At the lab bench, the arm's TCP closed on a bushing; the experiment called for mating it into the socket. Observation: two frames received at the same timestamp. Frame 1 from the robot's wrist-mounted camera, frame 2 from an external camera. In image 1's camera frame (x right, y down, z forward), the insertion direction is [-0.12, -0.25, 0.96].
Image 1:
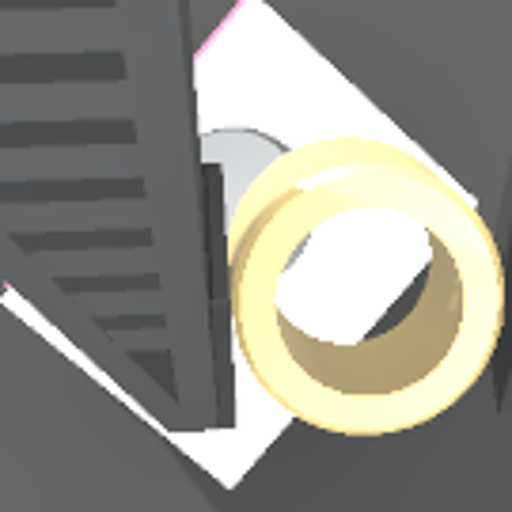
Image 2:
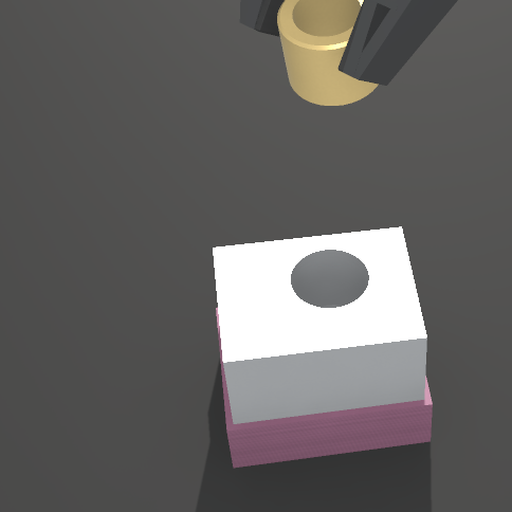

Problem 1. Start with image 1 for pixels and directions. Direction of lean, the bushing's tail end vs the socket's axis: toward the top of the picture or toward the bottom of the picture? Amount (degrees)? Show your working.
Leading end at [347, 261]
10 mm back along its center line: [358, 282]
If it were straight, that would be at [358, 268]
The difference has a component of 14.2 px toward the bottom of the picture
At about 10.78 px/mm, that's 14.2 / 10.78 = 1.3 mm
Its tail end leans asin(1.3 / 10) = 7° that way, so its leading end points toward the top of the picture
So: down, 7°
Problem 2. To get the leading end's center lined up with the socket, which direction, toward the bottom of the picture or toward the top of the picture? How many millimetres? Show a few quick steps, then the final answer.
Leading end at [347, 261], socket at [237, 208]
Gap along the axis ≈ 87.6 mm
Pushed straight in, it lands at [292, 225]
Its miss has a component of 17.8 px toward the bottom of the picture
Scale that way ≈ 6.49 px/mm
Offset = 17.8 / 6.49 = 2.7 mm
So: up, 2.7 mm
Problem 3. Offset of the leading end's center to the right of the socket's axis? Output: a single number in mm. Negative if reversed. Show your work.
Leading end at [347, 261], socket at [237, 208]
Gap along the axis ≈ 87.6 mm
Pushed straight in, it lands at [292, 225]
Its miss has a component of 54.2 px to the right
Scale that way ≈ 6.35 px/mm
Offset = 54.2 / 6.35 = 8.5 mm
So: 8.5
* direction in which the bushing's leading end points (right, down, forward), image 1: [-0.12, -0.37, 0.92]
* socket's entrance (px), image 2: [329, 278]
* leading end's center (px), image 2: [336, 71]
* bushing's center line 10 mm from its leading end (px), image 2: [331, 41]
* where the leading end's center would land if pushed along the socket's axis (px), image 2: [344, 296]
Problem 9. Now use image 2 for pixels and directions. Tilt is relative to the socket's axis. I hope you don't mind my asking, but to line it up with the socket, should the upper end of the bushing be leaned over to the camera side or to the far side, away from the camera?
Far side
